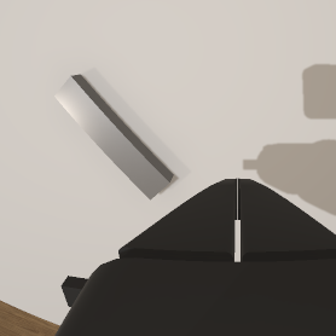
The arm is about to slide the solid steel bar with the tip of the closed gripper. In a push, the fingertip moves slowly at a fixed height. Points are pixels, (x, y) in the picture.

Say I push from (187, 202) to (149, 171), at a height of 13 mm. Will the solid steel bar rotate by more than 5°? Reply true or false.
false
